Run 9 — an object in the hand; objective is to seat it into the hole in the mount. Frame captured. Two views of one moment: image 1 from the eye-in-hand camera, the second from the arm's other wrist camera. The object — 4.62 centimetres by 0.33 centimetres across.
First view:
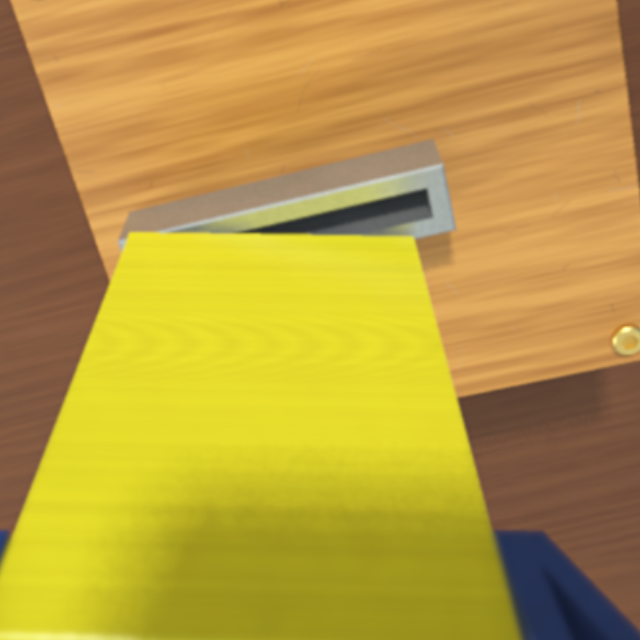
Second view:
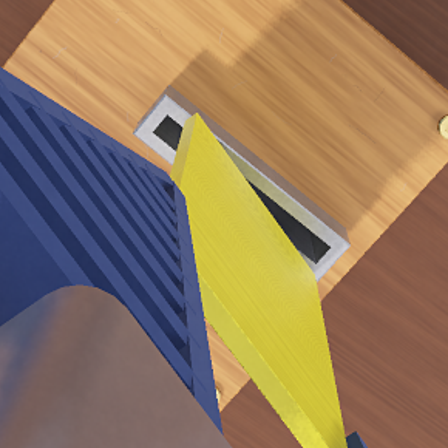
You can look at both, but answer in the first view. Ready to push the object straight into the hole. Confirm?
No. Roll the object 15.0° anticlockwise, as seen from its back end. Shift the object 0.24 cm to the right and 0.07 cm toward the viewer. Then guide it straight in.
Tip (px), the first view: [270, 243]
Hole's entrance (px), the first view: [285, 236]
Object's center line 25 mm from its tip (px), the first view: [266, 310]
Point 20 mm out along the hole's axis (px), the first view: [284, 287]
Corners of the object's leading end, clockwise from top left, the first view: [129, 231], [413, 236], [412, 254], [130, 250]
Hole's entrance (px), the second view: [242, 190]
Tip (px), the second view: [251, 198]
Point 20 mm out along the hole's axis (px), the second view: [242, 215]
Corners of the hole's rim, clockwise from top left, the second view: [167, 114], [331, 247], [316, 264], [152, 132]
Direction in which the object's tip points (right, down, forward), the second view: [0.03, -0.25, 0.97]
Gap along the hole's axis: 0.14 cm
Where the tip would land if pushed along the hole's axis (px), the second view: [251, 197]
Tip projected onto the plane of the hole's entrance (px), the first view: [271, 239]
